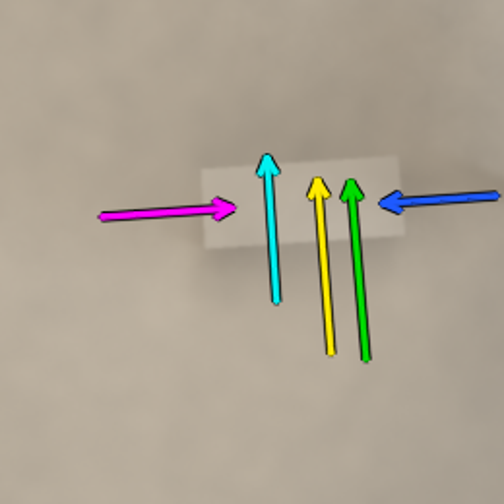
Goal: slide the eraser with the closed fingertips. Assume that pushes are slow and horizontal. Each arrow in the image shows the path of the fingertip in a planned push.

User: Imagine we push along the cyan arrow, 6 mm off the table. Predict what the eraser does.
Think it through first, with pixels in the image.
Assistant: The push goes from (276, 301) to (267, 157).
In the image, it goes mostly up.
The center of mass is at (301, 202).
The push's line passes left of the center of mass.
Pushing up, left of the center of mass, turns it clockwise.
Answer: It slides, and turns clockwise by about 45° (seen from above).
